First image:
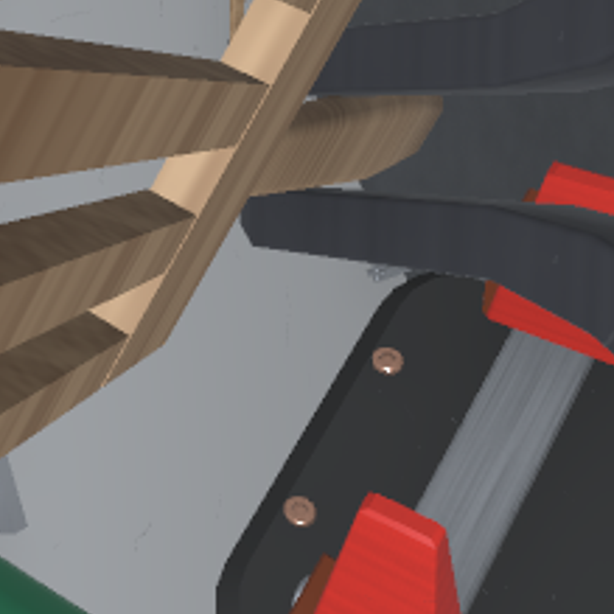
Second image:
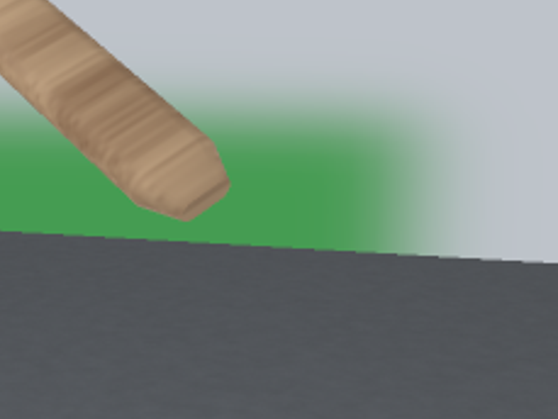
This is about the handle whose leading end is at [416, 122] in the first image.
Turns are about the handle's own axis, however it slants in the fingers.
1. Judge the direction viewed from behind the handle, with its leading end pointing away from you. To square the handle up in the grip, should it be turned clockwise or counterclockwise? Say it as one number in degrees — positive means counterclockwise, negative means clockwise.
27
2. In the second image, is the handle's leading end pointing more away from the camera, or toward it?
toward
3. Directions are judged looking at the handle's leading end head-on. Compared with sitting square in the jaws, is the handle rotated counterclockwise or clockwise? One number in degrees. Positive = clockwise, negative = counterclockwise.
-27
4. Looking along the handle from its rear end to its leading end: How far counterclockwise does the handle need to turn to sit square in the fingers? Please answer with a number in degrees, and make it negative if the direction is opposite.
27
